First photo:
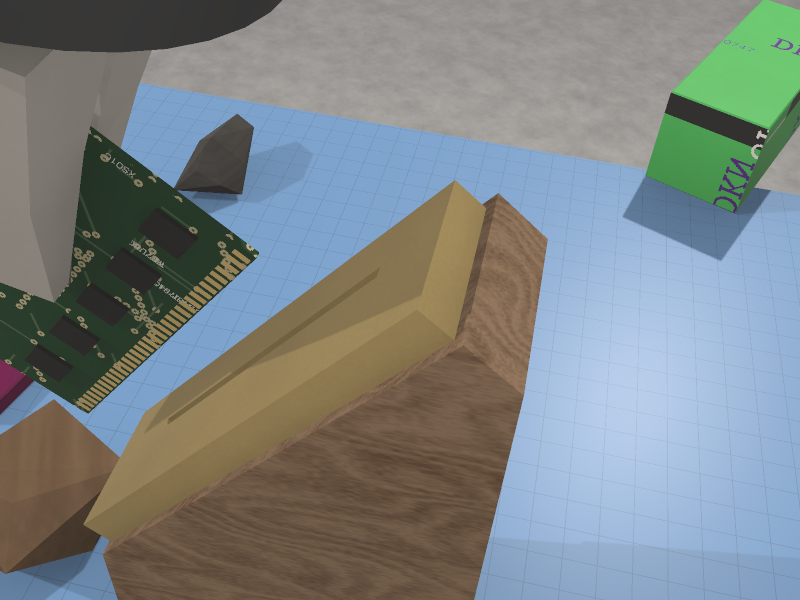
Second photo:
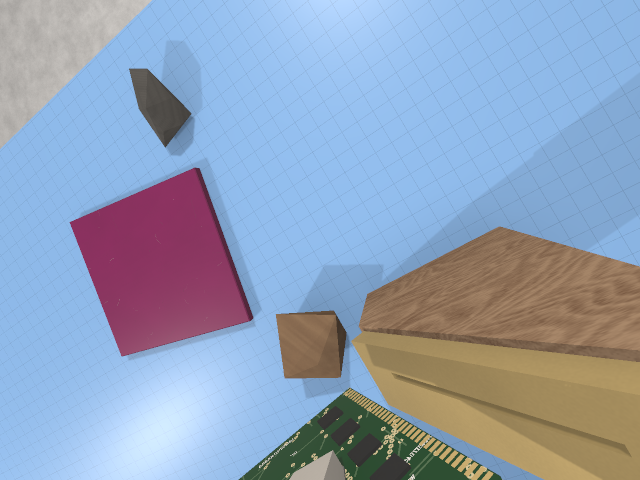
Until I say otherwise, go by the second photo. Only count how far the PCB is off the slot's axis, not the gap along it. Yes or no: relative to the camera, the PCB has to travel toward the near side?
Yes
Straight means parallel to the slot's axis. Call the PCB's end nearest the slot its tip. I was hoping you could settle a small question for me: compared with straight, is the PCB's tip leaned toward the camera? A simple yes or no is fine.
Yes
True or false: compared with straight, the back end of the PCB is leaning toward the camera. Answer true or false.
false
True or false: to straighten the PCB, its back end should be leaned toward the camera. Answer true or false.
true
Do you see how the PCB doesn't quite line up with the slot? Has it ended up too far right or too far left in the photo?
It's ended up too far left.
